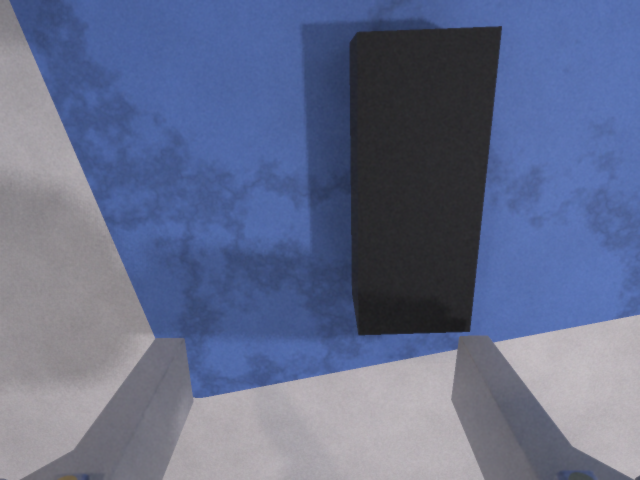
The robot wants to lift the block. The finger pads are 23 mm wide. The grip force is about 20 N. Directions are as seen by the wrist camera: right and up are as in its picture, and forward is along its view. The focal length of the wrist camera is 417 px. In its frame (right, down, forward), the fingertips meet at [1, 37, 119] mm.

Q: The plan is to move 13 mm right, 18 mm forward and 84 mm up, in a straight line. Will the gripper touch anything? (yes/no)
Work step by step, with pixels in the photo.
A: Path of the gripper's tip: [322, 370] to [361, 99]
Height above the table: 35 mm to -11 mm
After 16 mm, a finger hits the block at [475, 277].
Answer: yes

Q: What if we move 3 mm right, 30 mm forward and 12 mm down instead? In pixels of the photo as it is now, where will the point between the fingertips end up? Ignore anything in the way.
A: [329, 376]
